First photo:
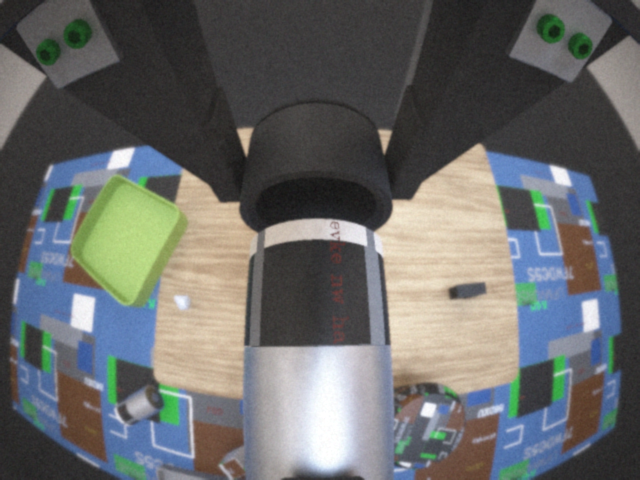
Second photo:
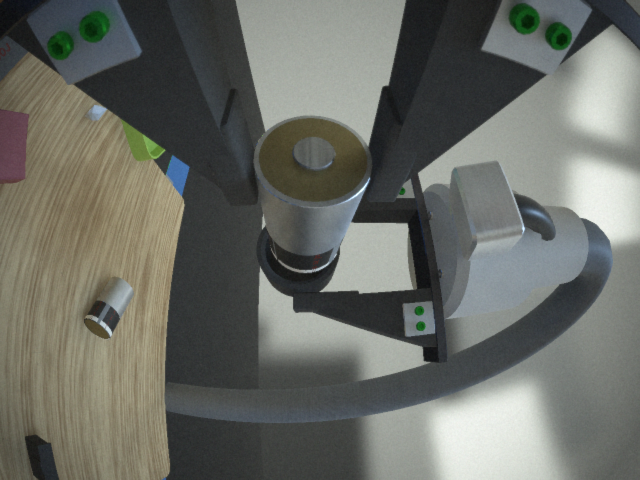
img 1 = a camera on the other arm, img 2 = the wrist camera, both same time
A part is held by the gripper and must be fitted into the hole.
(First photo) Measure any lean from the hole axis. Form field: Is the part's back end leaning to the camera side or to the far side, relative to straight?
The back end leans 3° to the camera side.
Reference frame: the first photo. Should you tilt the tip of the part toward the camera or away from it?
toward
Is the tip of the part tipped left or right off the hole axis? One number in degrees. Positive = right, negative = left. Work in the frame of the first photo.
0
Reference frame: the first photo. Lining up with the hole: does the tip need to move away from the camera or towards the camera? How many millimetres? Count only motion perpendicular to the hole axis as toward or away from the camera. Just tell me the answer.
4 mm away
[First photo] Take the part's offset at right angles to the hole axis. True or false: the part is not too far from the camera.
True
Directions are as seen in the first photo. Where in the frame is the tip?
(316, 249)
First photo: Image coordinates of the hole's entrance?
(316, 217)
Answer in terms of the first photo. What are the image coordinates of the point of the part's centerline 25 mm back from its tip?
(317, 351)
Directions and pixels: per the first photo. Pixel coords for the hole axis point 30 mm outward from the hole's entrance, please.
(317, 326)
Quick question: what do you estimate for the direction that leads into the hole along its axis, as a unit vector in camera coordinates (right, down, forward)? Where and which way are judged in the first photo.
[-0.02, -0.92, 0.38]
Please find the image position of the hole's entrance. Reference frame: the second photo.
(298, 247)
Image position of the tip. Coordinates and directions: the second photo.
(304, 239)
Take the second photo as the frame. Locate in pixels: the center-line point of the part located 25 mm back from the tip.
(307, 214)
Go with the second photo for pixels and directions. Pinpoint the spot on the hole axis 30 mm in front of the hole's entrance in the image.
(295, 222)
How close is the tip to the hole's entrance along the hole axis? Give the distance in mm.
11 mm
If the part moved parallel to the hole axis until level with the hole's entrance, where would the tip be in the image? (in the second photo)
(305, 247)
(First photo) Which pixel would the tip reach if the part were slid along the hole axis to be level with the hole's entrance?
(315, 210)
